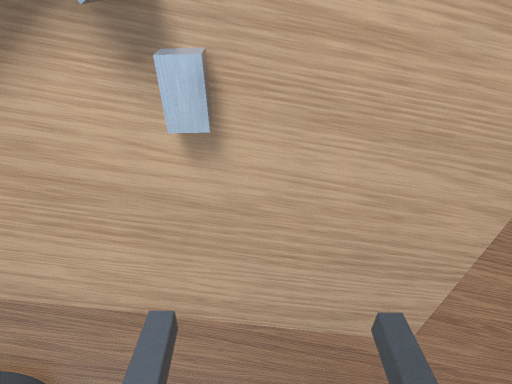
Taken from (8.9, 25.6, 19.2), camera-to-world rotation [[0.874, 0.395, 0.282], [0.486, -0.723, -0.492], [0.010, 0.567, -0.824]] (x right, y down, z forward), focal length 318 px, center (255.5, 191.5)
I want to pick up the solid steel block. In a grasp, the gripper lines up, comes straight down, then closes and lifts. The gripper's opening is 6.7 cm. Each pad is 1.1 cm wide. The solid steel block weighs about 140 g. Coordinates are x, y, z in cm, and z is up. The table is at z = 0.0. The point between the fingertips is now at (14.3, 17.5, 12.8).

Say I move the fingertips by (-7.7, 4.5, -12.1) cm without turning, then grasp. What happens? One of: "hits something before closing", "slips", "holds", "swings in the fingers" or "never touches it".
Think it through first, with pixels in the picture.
Open fingertips: (113, 20) and (243, 24)
Their height above the table: 0.7 cm
Way in: clear.
Between the pads: nothing. They close 0.8 cm to the side of it.
Answer: never touches it

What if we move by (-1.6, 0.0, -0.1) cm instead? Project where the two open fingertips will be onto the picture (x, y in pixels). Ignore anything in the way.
(130, 302) and (335, 304)

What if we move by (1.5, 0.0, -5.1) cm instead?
(227, 233) and (364, 235)

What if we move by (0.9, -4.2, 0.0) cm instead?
(159, 380) and (322, 380)

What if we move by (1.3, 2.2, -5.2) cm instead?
(245, 198) and (393, 200)
